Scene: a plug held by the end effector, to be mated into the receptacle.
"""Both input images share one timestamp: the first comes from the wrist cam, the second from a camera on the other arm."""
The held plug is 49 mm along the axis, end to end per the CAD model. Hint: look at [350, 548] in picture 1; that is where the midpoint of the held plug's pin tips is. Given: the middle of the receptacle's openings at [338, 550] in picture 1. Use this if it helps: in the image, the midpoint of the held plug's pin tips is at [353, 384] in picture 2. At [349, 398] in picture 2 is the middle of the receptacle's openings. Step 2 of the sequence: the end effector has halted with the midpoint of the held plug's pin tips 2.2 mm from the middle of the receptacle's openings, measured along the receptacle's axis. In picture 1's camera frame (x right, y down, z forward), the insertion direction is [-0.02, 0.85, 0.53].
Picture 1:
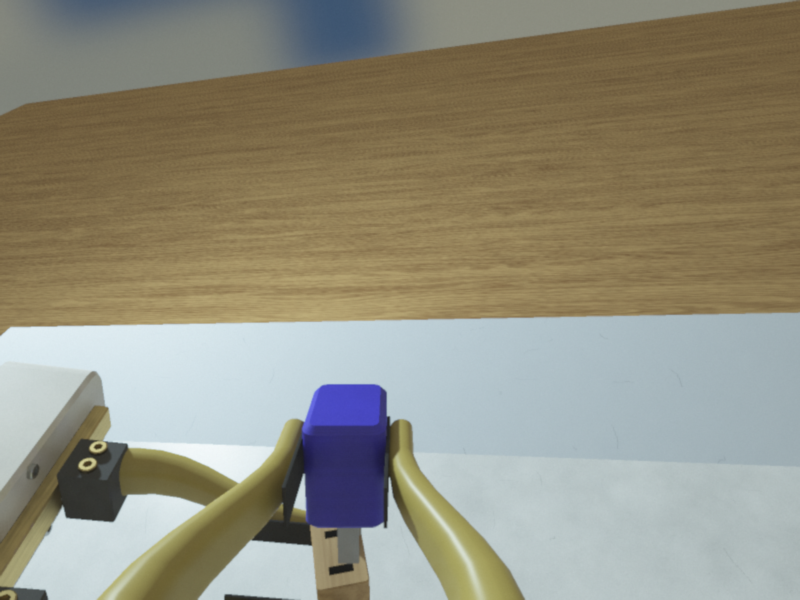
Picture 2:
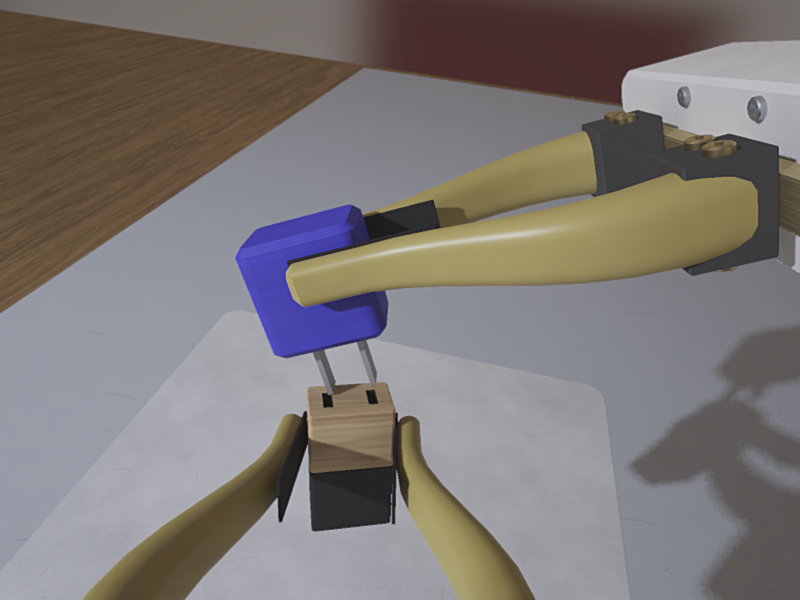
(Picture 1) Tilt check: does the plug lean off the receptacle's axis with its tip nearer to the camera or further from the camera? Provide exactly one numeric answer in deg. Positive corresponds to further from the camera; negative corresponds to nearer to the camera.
-17
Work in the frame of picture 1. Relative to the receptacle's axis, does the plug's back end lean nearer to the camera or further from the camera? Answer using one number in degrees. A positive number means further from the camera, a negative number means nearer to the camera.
17
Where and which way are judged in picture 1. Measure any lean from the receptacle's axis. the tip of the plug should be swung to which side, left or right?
right
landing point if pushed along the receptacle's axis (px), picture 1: [350, 552]
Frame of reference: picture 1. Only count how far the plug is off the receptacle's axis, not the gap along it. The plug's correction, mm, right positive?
-3.7 mm
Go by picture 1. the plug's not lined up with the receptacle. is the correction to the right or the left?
to the left
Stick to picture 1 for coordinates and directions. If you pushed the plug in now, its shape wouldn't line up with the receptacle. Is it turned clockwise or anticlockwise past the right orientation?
It's turned clockwise past it.
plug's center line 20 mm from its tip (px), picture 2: [332, 324]
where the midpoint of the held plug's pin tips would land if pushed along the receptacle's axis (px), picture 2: [353, 391]
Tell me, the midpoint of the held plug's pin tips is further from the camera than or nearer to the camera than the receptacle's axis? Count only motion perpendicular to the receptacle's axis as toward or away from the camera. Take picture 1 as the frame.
nearer
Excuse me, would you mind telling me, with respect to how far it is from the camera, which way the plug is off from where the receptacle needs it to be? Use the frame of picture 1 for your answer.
Too near the camera
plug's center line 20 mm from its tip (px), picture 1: [349, 492]
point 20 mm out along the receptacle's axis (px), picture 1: [335, 509]
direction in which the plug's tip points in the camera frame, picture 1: [-0.01, 0.97, 0.26]
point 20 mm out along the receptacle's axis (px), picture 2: [350, 335]
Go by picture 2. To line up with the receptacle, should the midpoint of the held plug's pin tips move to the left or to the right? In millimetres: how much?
1.0 mm left
